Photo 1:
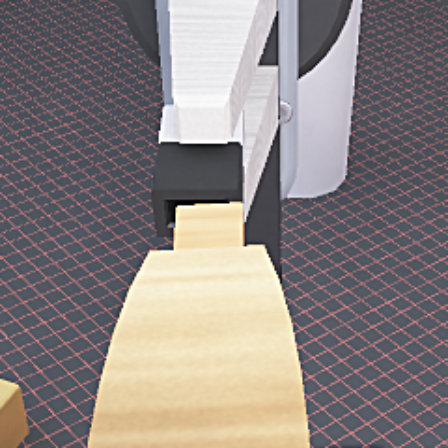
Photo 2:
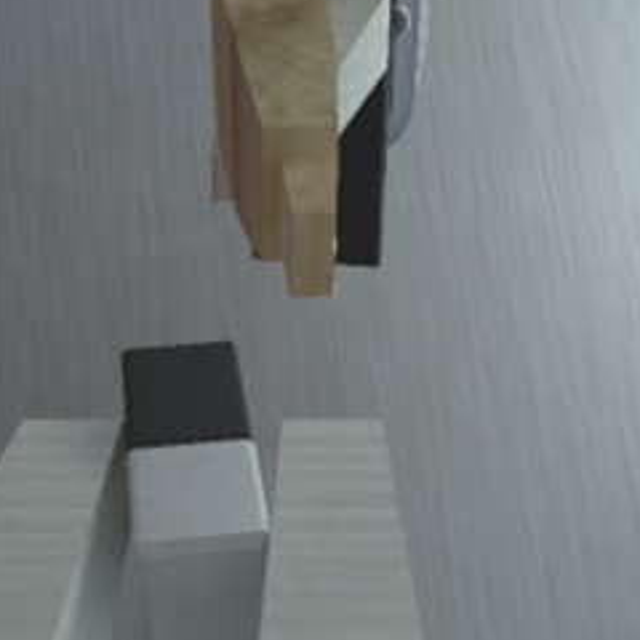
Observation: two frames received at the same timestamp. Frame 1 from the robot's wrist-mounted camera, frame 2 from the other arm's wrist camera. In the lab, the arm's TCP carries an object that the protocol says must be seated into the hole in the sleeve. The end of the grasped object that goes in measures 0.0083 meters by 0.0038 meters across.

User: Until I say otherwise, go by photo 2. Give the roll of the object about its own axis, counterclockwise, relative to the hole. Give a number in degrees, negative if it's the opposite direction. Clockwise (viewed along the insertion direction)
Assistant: +2

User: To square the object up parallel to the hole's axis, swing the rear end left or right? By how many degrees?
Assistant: 1° left

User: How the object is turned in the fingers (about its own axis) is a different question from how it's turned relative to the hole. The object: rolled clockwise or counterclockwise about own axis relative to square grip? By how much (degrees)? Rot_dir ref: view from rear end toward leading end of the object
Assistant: 0°

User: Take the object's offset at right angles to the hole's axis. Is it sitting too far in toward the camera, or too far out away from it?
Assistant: Too far in toward the camera

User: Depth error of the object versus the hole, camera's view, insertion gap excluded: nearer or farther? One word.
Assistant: nearer

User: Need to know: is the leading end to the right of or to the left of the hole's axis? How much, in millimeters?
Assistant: 12.6 mm right

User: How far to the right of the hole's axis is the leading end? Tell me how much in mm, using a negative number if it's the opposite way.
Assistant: +12.6

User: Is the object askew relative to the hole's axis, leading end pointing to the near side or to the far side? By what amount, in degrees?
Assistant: 2° to the far side

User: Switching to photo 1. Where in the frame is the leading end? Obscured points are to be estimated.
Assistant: x=210, y=216

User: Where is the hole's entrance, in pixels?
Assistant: x=197, y=213

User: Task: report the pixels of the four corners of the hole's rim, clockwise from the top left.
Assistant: x=167, y=202, x=225, y=201, x=226, y=224, x=169, y=225

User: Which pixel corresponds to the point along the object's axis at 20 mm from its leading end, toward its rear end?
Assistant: x=208, y=316

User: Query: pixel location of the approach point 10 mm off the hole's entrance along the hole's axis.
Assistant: x=193, y=255

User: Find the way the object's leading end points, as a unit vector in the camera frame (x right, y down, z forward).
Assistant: [-0.04, -0.74, 0.68]

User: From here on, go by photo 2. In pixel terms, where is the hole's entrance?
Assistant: x=184, y=419

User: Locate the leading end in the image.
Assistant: x=313, y=255

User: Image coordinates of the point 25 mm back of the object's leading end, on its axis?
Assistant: x=285, y=134

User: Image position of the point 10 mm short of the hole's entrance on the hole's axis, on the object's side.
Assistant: x=176, y=353

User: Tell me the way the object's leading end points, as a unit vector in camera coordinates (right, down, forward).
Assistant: [0.14, 0.58, -0.80]

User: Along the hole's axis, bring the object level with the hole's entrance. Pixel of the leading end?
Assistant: x=346, y=364

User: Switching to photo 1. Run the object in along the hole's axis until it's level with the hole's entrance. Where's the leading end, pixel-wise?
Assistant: x=216, y=138

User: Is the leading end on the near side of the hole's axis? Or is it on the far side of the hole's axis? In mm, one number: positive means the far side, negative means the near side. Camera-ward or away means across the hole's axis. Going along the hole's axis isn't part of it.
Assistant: -12.6

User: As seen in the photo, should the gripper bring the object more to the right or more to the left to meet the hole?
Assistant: It should bring it more to the left.

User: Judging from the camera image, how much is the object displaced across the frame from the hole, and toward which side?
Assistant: 1.9 mm toward the right
